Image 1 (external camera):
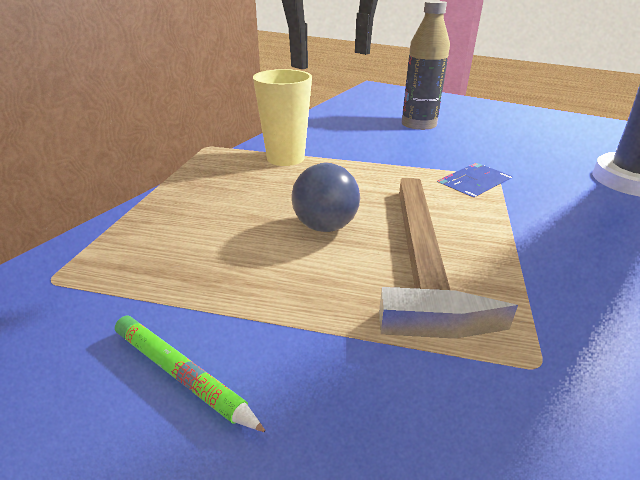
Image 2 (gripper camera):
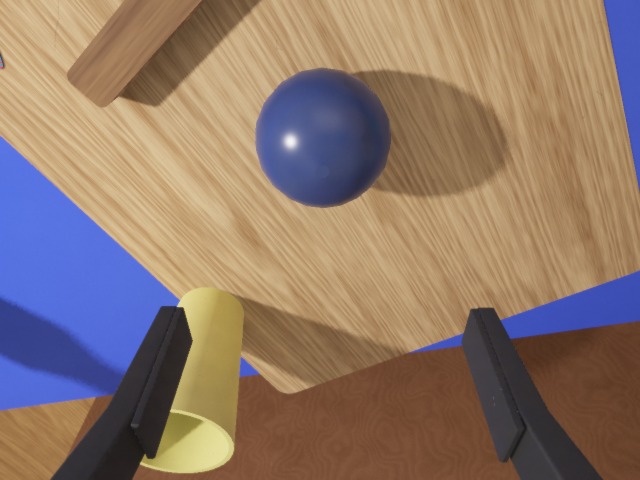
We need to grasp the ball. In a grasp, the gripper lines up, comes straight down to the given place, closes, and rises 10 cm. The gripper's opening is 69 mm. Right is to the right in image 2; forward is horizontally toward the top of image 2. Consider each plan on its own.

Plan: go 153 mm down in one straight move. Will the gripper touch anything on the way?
Yes.

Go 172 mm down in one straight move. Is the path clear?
No
